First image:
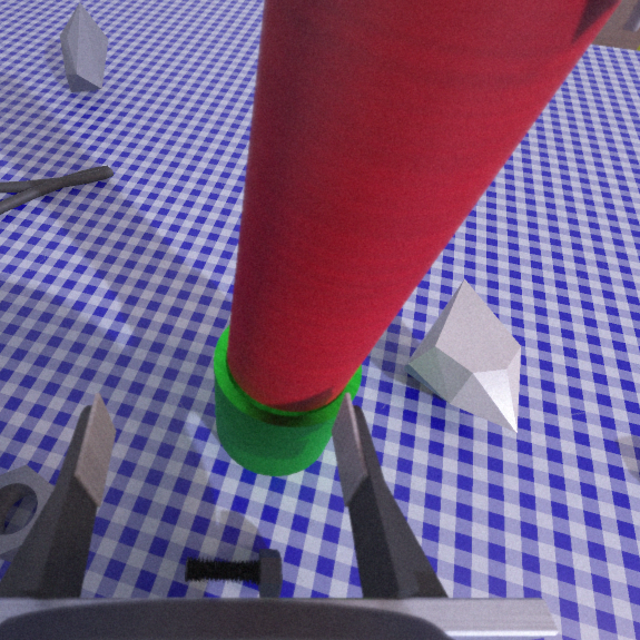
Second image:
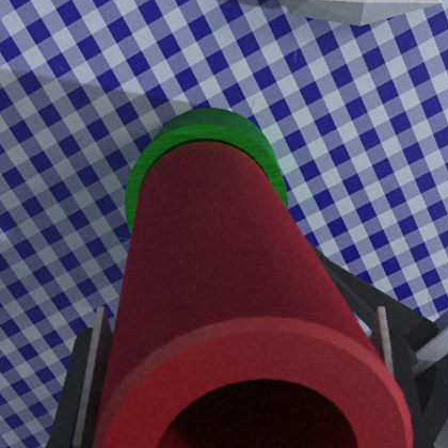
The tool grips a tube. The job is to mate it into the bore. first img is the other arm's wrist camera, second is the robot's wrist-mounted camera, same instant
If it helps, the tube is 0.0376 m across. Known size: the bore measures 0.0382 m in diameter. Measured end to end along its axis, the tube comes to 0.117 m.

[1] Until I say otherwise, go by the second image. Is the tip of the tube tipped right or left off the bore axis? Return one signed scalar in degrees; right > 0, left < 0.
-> -5

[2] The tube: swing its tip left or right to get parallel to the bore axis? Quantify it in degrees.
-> 5° right

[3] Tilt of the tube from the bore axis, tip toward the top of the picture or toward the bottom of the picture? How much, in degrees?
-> 1° up

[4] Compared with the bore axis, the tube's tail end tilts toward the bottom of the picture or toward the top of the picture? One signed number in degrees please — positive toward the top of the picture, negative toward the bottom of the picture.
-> -1
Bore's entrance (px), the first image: [287, 360]
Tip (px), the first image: [289, 354]
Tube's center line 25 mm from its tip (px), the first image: [310, 299]
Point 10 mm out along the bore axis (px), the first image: [292, 340]
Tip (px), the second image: [206, 211]
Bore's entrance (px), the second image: [206, 208]
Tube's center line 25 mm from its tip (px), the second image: [212, 238]
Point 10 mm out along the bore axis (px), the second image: [205, 217]
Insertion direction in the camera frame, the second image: [-0.03, -0.40, 0.92]
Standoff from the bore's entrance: 3.4 mm
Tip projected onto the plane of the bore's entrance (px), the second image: [207, 208]
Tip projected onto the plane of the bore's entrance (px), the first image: [287, 361]
